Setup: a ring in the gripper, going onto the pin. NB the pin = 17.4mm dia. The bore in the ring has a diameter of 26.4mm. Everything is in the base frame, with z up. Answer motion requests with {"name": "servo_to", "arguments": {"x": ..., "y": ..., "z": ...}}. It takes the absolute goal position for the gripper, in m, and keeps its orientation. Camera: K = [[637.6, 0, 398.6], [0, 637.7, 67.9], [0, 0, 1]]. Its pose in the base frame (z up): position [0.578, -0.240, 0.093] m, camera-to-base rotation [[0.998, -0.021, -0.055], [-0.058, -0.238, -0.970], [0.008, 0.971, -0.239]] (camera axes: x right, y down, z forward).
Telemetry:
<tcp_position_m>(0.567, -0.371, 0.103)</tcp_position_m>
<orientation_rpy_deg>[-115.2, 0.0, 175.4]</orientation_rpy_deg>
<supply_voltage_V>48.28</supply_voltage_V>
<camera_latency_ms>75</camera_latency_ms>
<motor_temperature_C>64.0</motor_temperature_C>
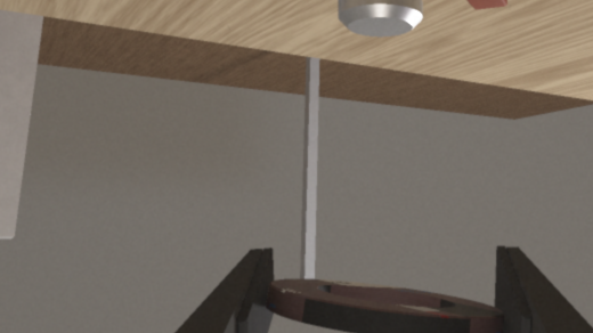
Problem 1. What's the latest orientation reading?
[-115.2, 0.0, 175.4]
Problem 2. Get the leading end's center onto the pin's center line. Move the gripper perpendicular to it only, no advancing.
{"name": "servo_to", "arguments": {"x": 0.566, "y": -0.369, "z": 0.103}}
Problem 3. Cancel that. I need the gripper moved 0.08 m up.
{"name": "servo_to", "arguments": {"x": 0.567, "y": -0.371, "z": 0.183}}
